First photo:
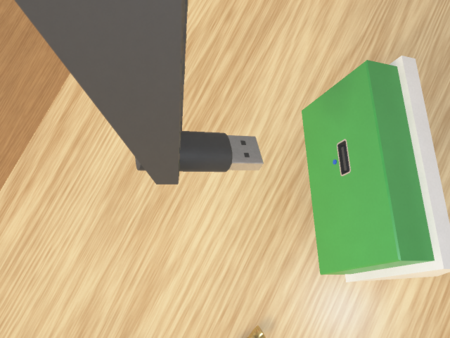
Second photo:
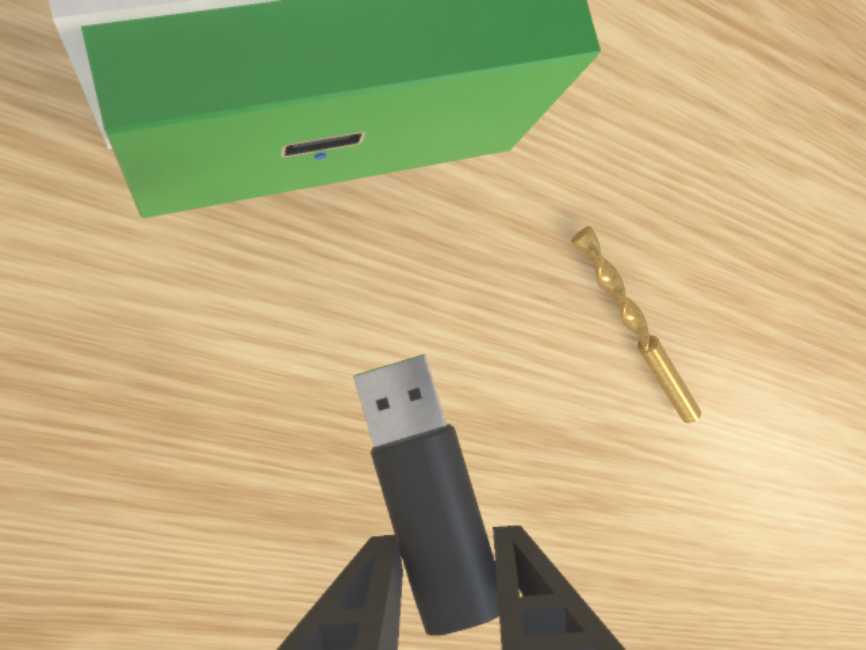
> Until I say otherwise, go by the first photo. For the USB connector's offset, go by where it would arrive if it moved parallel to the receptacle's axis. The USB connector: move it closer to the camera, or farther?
Farther

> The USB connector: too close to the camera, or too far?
Too close

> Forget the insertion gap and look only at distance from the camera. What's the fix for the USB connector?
Move it away from the camera.

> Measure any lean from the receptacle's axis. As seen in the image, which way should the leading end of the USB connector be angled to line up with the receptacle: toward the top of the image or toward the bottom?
bottom

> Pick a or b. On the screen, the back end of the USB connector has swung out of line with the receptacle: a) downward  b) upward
a

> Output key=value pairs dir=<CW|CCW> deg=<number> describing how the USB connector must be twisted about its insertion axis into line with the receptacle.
dir=CW deg=17

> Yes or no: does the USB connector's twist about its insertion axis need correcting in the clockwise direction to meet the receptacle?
Yes

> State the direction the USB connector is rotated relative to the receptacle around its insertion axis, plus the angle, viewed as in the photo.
counterclockwise, 17°

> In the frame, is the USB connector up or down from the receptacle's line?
It's down from the line in the frame.

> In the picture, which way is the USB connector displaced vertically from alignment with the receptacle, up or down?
Down

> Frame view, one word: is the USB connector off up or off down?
down
